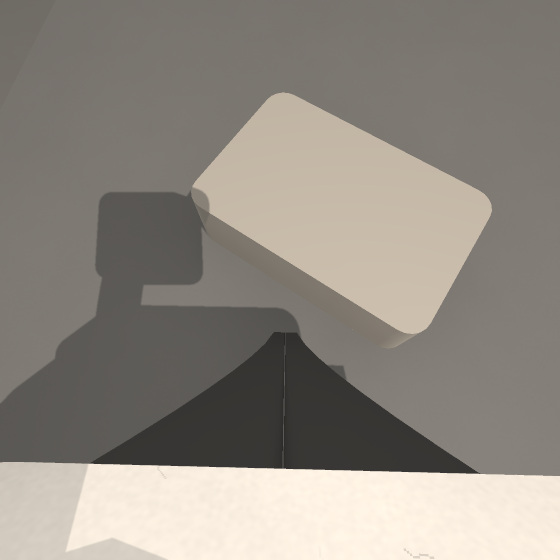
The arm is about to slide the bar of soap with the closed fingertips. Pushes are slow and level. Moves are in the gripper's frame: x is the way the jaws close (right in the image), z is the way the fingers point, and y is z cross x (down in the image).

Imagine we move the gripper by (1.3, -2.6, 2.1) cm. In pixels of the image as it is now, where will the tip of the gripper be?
(324, 240)

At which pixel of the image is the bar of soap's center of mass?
(334, 217)

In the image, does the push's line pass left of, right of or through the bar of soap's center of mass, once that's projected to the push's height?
Through it

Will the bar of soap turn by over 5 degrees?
No
